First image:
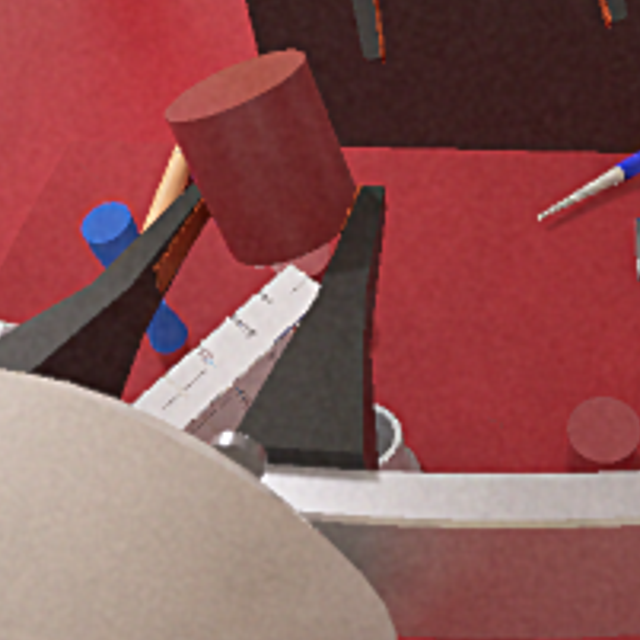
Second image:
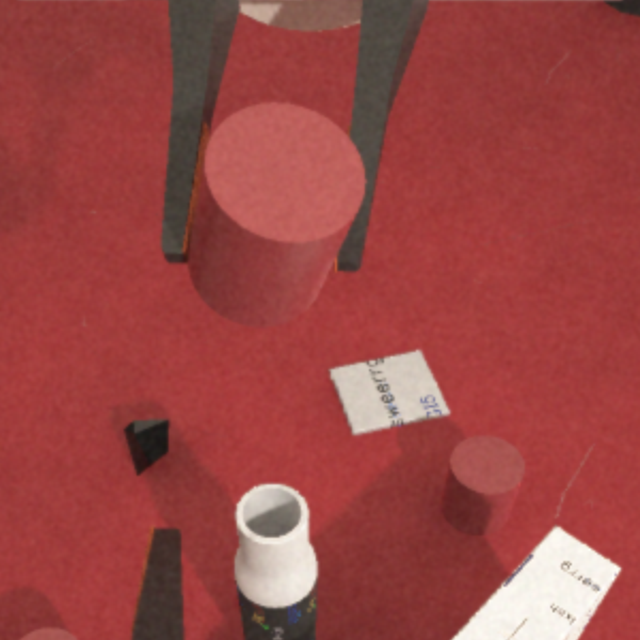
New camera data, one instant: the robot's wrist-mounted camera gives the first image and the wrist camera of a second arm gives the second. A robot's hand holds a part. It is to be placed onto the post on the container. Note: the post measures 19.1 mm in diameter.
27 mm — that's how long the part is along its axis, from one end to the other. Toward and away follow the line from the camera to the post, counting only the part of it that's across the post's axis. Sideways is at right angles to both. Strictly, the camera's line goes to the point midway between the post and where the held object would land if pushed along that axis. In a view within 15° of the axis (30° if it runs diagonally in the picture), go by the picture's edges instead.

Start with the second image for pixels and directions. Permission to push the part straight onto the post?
No. Swing the part's top 12° to the left and 19° away from the viewer, pivoting on its bottom. Then slide it straight on.
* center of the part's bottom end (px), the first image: (295, 224)
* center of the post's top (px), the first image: (364, 435)
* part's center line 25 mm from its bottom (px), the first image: (238, 96)
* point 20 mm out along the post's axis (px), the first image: (351, 398)
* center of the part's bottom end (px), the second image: (255, 266)
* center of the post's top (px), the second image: (271, 512)
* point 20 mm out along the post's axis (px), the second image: (268, 467)
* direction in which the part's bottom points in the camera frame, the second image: [-0.14, 0.29, 0.95]
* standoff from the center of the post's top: 83 mm
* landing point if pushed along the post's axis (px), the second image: (272, 512)
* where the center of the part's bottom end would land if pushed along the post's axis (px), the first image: (364, 435)
